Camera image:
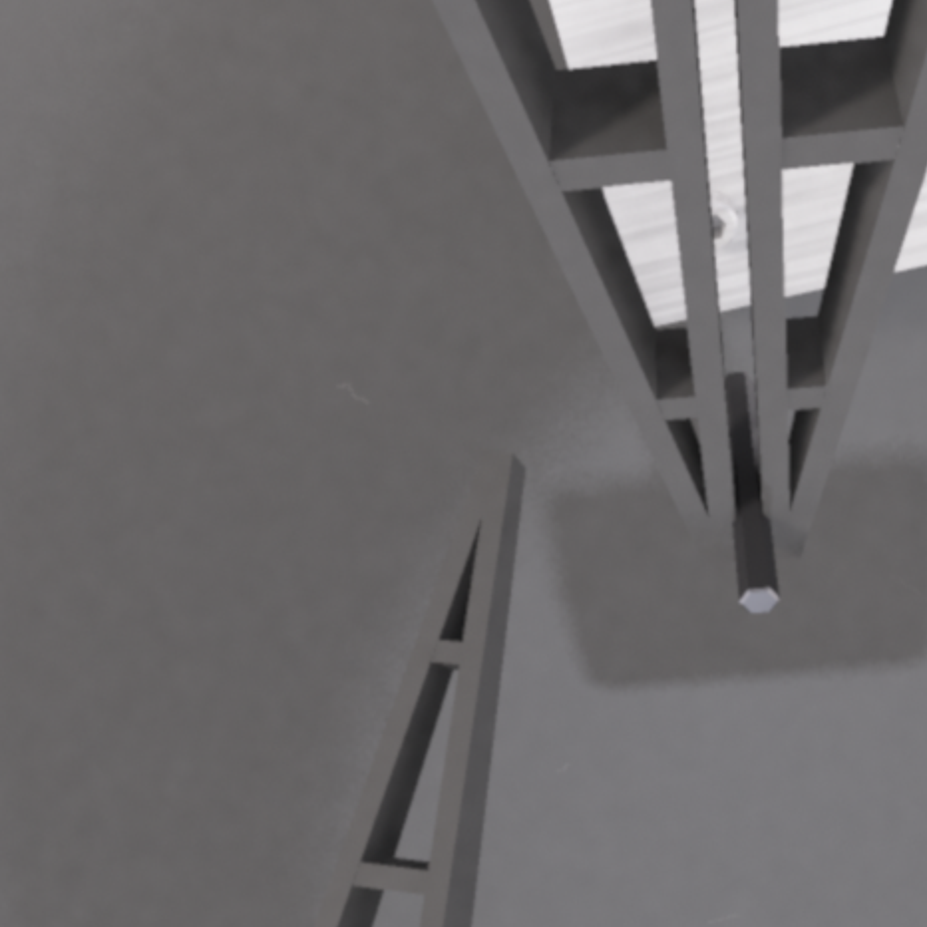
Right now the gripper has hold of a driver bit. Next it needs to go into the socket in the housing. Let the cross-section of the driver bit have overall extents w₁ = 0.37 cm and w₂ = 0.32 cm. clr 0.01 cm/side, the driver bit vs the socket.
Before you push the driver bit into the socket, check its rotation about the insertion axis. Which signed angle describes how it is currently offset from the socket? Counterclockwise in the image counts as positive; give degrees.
-8°
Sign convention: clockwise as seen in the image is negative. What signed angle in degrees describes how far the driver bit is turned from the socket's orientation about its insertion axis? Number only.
-8
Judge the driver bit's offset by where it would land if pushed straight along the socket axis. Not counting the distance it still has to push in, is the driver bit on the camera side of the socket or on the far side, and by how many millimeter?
On the far side, 1.2 mm.
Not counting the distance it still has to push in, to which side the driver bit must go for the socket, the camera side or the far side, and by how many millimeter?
To the camera side, 1.2 mm.
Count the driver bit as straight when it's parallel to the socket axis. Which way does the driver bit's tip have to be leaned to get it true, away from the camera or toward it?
Away
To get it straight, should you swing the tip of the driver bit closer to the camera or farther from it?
farther
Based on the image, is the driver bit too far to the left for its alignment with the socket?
No
